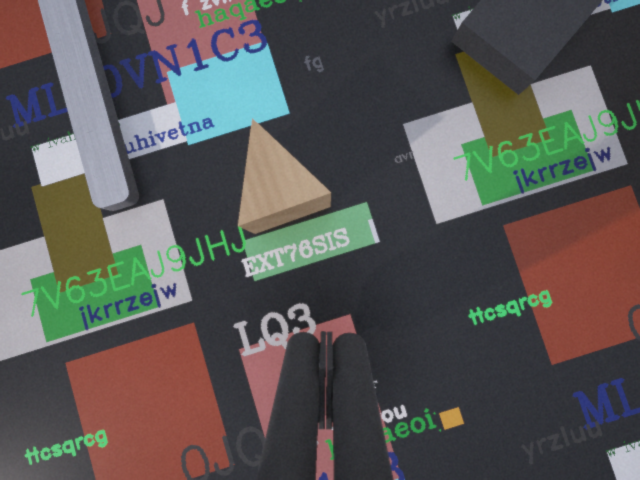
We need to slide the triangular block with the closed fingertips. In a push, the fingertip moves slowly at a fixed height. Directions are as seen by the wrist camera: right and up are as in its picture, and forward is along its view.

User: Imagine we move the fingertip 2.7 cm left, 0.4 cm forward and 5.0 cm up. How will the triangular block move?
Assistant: It slides, and turns clockwise by about 40° (seen from above).

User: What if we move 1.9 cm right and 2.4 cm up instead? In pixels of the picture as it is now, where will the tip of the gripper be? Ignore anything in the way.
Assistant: (383, 285)

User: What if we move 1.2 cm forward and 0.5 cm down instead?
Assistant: (325, 360)
